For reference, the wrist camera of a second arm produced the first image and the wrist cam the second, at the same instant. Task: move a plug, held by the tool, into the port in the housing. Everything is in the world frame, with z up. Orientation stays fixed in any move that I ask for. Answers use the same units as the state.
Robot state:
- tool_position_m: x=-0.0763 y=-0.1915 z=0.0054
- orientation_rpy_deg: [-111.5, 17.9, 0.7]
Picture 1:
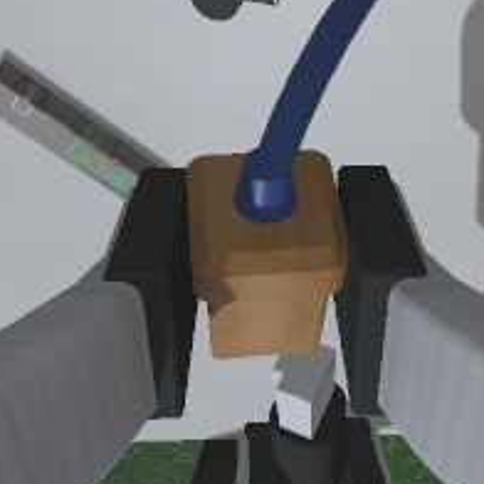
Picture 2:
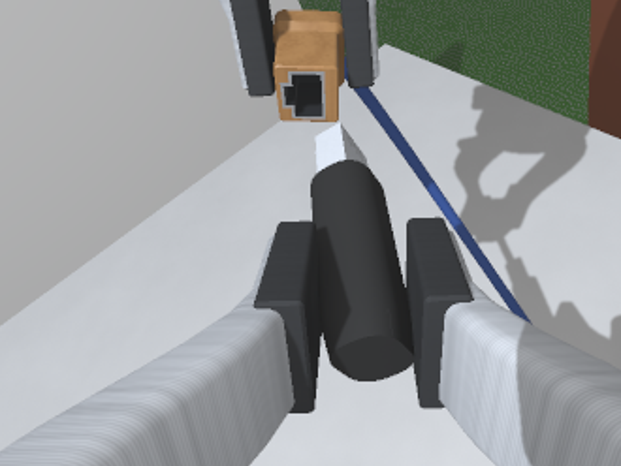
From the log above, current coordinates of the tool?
x=-0.0763 y=-0.1915 z=0.0054
